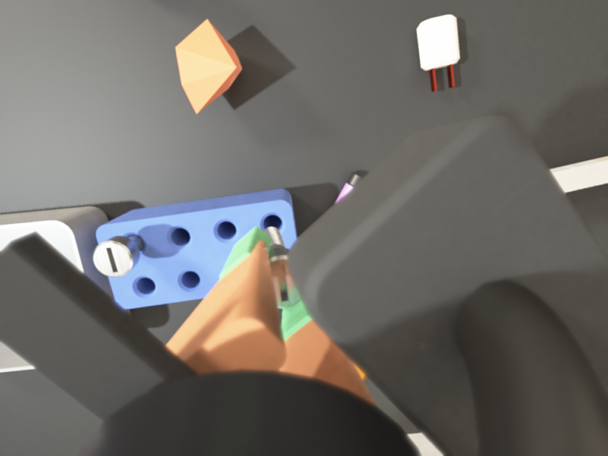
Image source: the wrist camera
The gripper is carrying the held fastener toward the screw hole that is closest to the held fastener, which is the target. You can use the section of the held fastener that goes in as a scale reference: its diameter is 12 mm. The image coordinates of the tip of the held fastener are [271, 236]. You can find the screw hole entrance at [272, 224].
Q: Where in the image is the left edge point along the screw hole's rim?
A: [263, 224]
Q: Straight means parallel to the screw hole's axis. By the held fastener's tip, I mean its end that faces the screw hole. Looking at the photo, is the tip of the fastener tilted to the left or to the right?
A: To the left.
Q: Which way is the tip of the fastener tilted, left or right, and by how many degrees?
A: Left, 6 degrees
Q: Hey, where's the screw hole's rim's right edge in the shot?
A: [282, 224]
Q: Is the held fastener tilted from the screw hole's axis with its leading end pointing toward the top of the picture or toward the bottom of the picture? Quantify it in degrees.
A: down, 1 deg
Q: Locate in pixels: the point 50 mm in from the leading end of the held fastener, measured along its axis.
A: [278, 264]
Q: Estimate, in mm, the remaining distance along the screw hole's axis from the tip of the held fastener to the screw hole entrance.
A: Can't tell exactly when looking along the axis: about 13 to 38 mm. A side view would help.
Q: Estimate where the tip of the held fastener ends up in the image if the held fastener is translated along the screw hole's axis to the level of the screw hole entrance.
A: [273, 224]
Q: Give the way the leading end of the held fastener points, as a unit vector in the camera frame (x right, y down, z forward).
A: [-0.15, -0.24, 0.96]
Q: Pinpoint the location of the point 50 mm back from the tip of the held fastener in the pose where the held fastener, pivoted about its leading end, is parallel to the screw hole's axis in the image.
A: [266, 267]
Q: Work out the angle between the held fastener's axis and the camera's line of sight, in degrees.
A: 16 deg
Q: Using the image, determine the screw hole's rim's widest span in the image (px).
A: 19 px
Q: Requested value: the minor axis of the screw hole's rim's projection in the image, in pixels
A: 19 px
